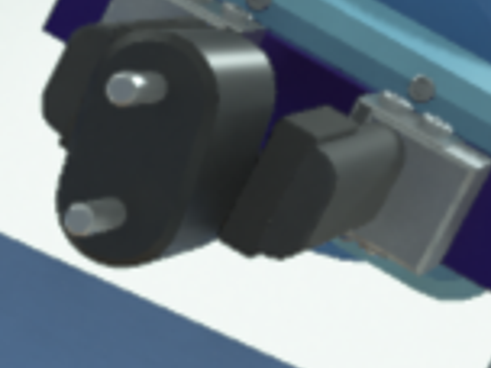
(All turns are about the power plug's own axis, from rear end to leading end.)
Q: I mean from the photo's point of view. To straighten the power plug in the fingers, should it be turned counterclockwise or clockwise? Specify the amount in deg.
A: Clockwise, 10.2°
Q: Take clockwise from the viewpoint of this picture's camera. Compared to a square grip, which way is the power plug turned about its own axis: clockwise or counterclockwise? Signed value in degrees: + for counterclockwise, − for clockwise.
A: 10.2
